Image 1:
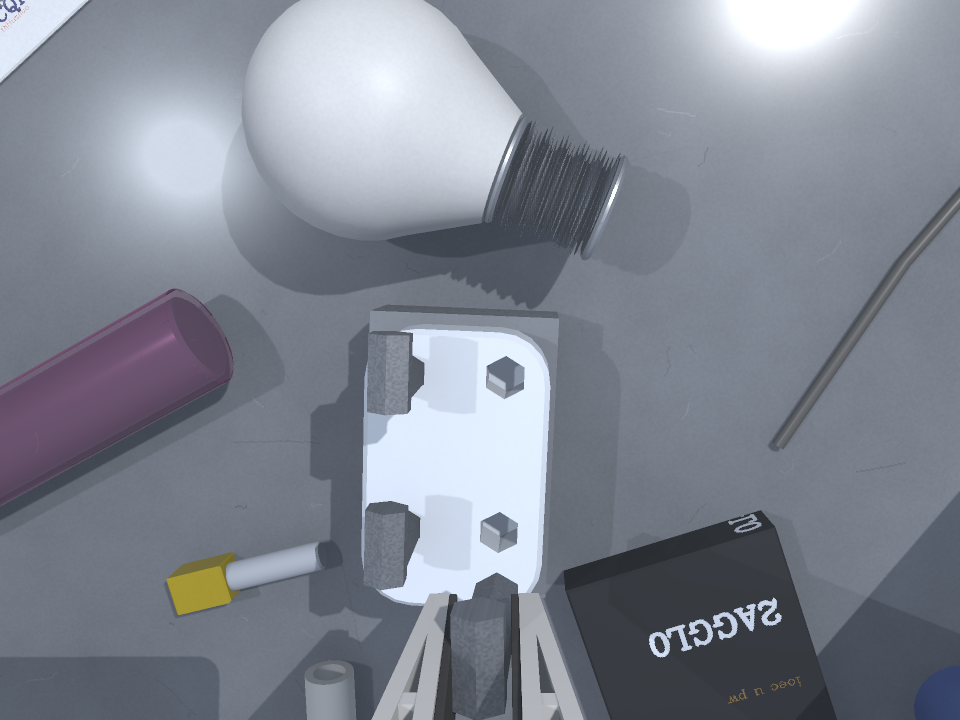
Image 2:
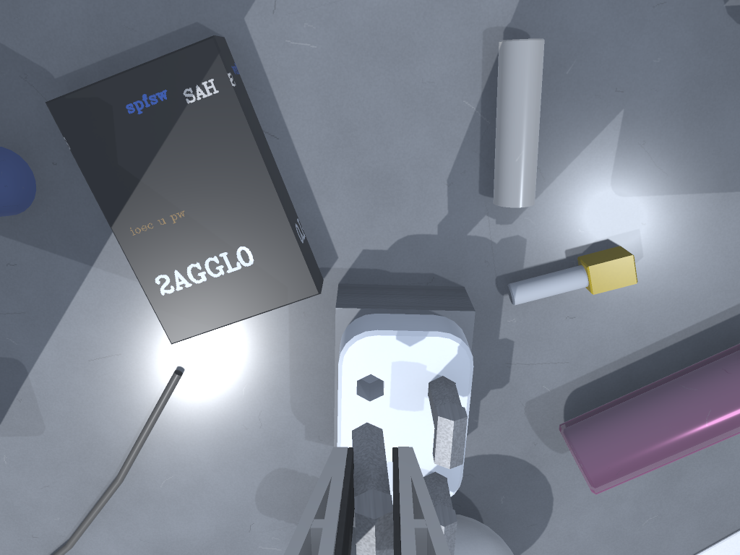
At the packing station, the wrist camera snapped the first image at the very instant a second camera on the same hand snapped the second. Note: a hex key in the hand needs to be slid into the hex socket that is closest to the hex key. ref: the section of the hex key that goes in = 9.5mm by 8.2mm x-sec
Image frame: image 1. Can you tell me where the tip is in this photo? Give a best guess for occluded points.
(497, 594)
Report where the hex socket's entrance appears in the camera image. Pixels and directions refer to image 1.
(498, 532)
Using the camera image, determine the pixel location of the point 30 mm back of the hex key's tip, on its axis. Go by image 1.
(480, 671)
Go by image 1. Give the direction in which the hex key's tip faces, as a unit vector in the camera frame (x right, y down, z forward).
[0.11, -0.13, 0.99]
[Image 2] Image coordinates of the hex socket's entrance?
(370, 387)
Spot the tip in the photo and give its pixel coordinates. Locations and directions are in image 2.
(367, 436)
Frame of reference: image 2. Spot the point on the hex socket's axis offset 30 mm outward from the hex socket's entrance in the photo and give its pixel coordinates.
(371, 445)
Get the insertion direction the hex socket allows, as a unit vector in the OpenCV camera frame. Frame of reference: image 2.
[-0.01, -0.34, 0.94]
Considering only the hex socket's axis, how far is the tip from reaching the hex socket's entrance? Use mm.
29.2 mm
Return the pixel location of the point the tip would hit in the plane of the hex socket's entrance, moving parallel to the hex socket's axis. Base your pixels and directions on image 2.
(366, 381)
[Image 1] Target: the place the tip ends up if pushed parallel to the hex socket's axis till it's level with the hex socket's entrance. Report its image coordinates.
(503, 542)
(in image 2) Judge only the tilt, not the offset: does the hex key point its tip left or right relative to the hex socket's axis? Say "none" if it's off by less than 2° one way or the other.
Left
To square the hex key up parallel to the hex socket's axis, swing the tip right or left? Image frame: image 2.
Right
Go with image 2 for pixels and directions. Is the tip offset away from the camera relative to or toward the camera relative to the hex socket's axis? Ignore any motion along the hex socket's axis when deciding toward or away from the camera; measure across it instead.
Toward
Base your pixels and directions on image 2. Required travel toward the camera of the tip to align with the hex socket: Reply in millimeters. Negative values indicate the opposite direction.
-2.3
